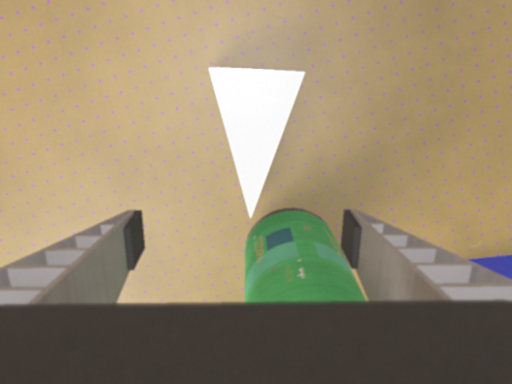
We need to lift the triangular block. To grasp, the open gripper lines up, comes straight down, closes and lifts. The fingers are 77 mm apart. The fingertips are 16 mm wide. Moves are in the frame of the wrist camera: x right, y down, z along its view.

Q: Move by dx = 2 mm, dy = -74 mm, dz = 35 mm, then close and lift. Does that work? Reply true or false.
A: true

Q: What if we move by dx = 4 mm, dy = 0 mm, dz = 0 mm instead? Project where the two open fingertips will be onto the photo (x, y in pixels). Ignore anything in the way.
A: (154, 229) and (352, 228)

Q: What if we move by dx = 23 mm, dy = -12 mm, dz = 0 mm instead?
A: (203, 199) and (399, 198)
